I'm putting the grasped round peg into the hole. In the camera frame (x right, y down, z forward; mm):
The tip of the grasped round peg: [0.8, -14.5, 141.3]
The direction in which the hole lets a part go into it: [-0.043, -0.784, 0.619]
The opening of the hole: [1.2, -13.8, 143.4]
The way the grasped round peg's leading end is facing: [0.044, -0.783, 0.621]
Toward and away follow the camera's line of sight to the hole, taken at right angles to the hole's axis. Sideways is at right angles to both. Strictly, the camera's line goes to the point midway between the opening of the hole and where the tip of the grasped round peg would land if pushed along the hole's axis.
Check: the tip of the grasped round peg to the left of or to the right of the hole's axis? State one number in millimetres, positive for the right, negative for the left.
-0.3

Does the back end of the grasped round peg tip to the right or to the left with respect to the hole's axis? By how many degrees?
5° left

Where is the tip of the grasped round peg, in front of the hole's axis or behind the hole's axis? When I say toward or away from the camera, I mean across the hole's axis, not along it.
in front
